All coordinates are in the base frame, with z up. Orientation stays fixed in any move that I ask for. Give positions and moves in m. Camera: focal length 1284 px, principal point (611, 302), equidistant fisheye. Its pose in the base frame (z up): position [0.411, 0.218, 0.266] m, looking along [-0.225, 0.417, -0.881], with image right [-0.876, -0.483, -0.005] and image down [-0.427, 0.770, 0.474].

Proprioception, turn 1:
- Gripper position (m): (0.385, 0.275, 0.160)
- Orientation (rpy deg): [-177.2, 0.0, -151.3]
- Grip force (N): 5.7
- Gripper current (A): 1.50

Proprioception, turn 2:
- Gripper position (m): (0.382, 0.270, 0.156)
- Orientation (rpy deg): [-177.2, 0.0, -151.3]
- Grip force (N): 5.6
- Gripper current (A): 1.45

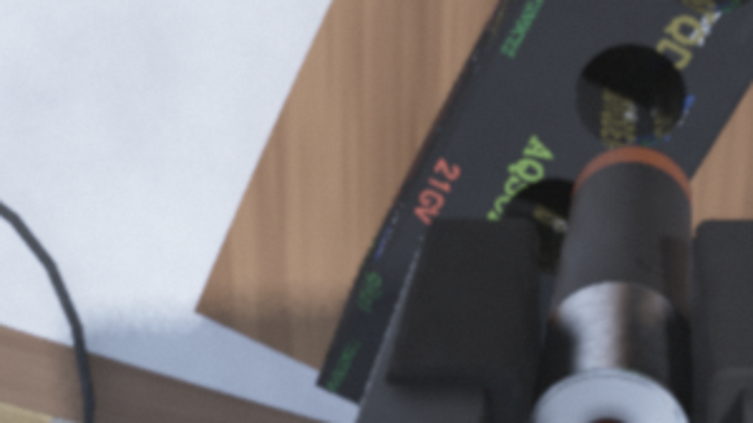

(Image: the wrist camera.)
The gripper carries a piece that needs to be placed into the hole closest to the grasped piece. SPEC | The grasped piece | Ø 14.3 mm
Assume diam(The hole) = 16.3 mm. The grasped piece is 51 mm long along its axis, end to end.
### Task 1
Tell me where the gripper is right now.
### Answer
(0.382, 0.270, 0.156)
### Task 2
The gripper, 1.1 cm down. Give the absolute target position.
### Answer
(0.382, 0.270, 0.145)
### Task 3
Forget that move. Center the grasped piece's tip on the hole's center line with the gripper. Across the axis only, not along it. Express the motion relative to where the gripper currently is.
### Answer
(0.000, 0.000, 0.000)
